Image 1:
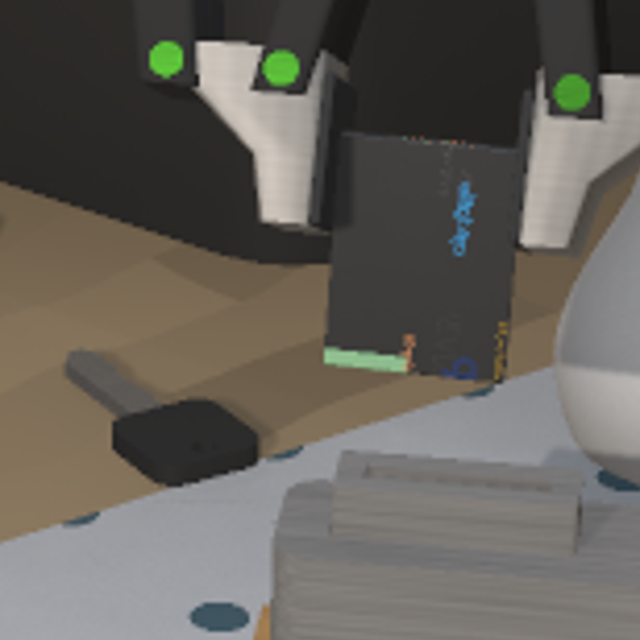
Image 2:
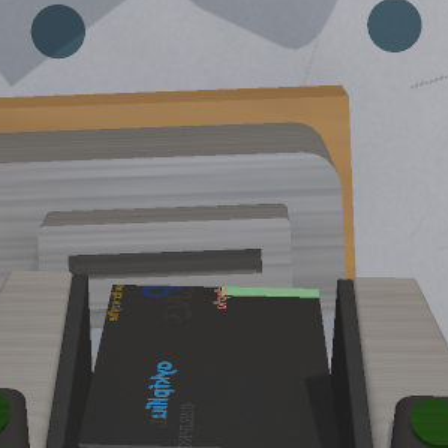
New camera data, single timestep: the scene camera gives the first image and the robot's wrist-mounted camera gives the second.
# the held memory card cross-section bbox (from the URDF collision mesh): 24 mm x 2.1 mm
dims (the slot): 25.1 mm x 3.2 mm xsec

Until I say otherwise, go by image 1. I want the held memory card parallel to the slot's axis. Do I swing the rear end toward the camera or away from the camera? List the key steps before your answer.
If it were straight, the held memory card would be seen about 63° from end-on
It's seen about 72° from end-on
Its rear end leans 72 - 63 = 9° away from the camera, so its leading end points toward the camera
Answer: Toward
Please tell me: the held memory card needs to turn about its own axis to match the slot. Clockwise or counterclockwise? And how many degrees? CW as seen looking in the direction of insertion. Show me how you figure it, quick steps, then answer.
Across its leading end, its midline runs from x=324, y=362 to x=503, y=382
Matched to the slot, that would run from x=323, y=363 to x=504, y=380
So it's rolled about 3° clockwise
Answer: Counterclockwise, 3 deg
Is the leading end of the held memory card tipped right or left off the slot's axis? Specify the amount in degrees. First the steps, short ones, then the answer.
Leading end at x=413, y=372
30 mm back along its center line: x=431, y=155
If it were straight, that would be at x=423, y=166
The difference has a component of 7.3 px right
At about 7.75 px/mm, that's 7.3 / 7.75 = 0.9 mm
Its rear end leans asin(0.9 / 30) = 2° that way, so its leading end points left
Answer: Left, 2 deg
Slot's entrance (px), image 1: x=458, y=478
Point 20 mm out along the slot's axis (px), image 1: x=465, y=346
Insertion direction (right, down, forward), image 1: [0.02, 0.88, 0.47]
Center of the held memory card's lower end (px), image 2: x=215, y=294
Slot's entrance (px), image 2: x=165, y=264
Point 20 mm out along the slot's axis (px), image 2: x=157, y=315
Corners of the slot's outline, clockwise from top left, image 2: x=68, y=255, x=261, y=248, x=262, y=273, x=69, y=280
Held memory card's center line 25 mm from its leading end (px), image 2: x=210, y=415
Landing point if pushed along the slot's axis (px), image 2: x=215, y=255
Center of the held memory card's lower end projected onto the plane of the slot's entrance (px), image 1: x=408, y=477
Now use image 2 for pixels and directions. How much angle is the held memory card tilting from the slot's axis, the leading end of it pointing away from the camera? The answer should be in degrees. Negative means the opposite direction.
-9
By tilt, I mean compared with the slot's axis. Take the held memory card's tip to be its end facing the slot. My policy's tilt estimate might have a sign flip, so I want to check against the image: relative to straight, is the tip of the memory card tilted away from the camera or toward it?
The tip is tilted toward the camera.
